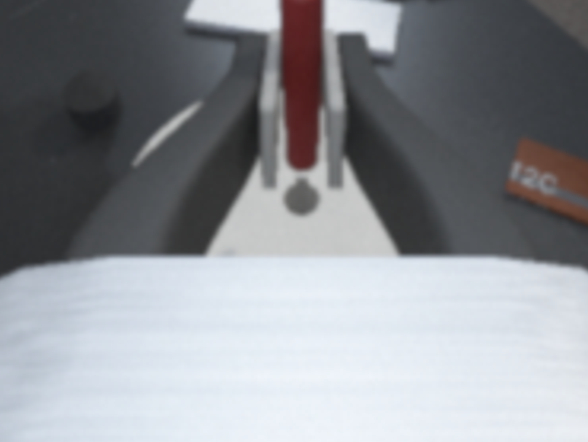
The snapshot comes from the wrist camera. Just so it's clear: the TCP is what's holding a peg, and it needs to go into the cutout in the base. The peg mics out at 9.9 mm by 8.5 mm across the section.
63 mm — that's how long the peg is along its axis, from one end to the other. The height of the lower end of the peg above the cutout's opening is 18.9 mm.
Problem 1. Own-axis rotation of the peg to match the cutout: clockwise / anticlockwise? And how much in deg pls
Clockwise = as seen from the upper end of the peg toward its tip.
14° anticlockwise

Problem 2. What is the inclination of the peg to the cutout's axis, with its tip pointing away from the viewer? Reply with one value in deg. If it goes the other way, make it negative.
4

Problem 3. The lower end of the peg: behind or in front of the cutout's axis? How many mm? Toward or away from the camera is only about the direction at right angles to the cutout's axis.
0.5 mm behind
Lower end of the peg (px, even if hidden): (302, 157)
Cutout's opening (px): (301, 198)
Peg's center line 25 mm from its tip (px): (302, 101)
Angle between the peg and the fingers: 60°
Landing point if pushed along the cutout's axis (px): (302, 196)
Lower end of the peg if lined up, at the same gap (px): (301, 159)
